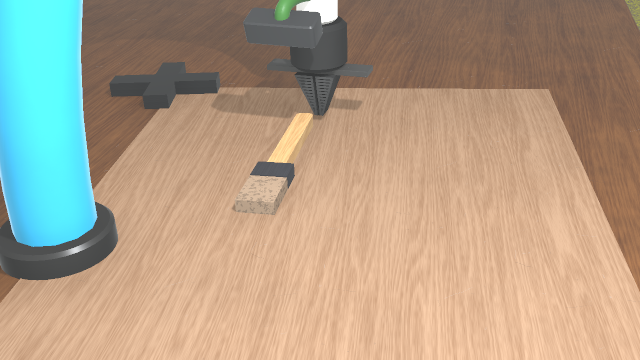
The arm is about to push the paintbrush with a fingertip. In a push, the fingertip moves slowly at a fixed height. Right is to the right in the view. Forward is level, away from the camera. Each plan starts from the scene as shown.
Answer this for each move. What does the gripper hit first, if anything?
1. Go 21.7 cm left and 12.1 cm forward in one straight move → The cross-shaped plastic block
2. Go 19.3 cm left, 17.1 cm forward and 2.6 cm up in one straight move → Nothing
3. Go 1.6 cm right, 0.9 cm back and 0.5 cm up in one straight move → Nothing
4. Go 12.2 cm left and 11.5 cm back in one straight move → The paintbrush
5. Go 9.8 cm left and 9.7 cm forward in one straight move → Nothing
